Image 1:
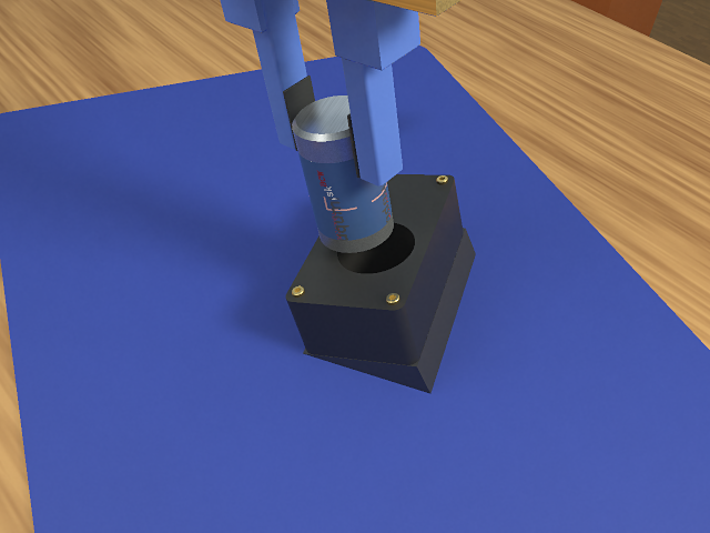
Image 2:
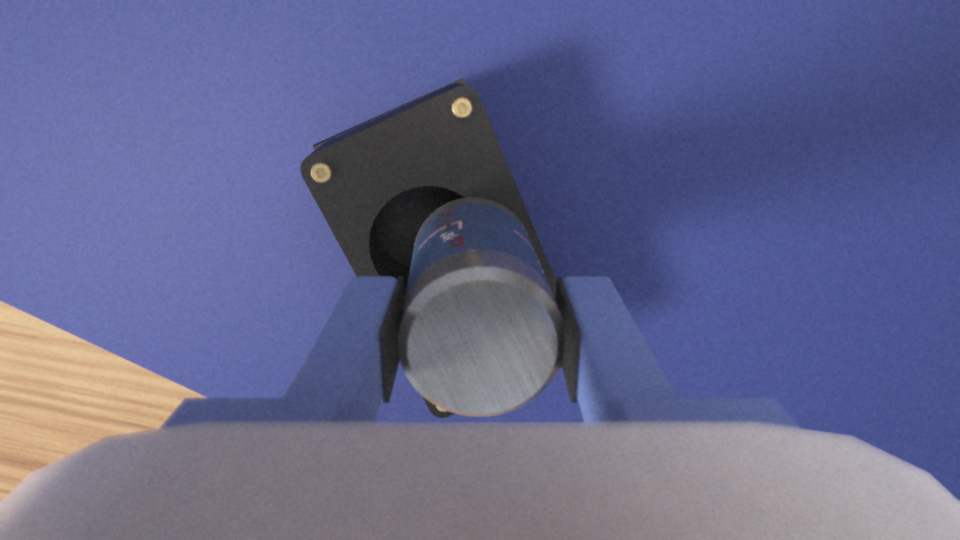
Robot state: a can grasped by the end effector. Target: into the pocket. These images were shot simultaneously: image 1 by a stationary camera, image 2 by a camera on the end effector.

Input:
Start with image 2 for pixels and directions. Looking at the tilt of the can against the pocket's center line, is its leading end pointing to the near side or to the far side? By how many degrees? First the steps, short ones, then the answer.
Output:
If it were straight, the can would be seen about 17° from end-on
It's seen about 19° from end-on
Its tail end leans 19 - 17 = 2° to the far side, so its leading end points to the near side
Final answer: 2° to the near side
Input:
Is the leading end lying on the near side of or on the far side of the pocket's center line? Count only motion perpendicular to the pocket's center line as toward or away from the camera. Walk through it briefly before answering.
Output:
Image 2: leading end at (472,252), pocket at (429,245)
Image 1: leading end at (357,231), pocket at (375,246)
Let g be the gap along the axis, d the offset away from image 2's camera, and s the offset to the right in image 2
s ≈ 11.9 mm
In image 2 it looks 2.9 mm out along the axis: 0.28 g + 0.95 d - 0.12 s = 2.9
In image 1 it looks 8.8 mm out along the axis: 0.79 g + 0.46 d + 0.41 s = 8.8
Solving: g = 2.8 mm, d = 3.7 mm
Final answer: Far side
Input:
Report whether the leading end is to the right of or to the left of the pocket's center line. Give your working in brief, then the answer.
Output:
Leading end at (472,252), pocket at (429,245)
Gap along the axis ≈ 2.8 mm
Pushed straight in, it lands at (471,249)
Its miss has a component of 40.5 px right
Scale that way ≈ 3.39 px/mm
Offset = 40.5 / 3.39 = 11.9 mm
Final answer: Right
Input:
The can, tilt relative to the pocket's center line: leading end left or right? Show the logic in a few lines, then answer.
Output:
Leading end at (472,252)
50 mm back along its center line: (480,327)
If it were straight, that would be at (492,319)
The difference has a component of 12.9 px left
At about 4.66 px/mm, that's 12.9 / 4.66 = 2.8 mm
Its tail end leans asin(2.8 / 50) = 3° that way, so its leading end points right
Final answer: Right
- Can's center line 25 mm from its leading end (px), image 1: (347,186)
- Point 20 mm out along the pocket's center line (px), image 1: (366,211)
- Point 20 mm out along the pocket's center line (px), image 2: (430,266)
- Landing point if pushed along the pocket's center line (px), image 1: (358,236)
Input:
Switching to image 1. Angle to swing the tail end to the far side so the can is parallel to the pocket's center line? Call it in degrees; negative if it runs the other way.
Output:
1
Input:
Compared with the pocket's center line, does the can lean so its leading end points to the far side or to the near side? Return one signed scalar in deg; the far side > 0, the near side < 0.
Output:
1
